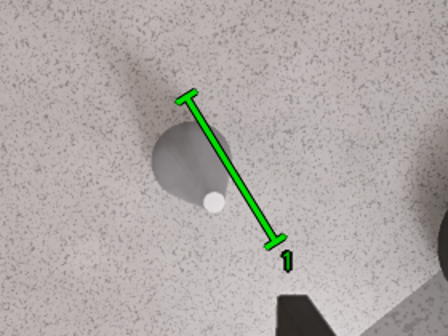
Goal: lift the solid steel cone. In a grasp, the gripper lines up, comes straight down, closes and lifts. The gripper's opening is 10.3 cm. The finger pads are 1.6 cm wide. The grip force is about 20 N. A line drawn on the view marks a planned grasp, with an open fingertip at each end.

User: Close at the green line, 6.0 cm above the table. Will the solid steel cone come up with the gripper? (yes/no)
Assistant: no
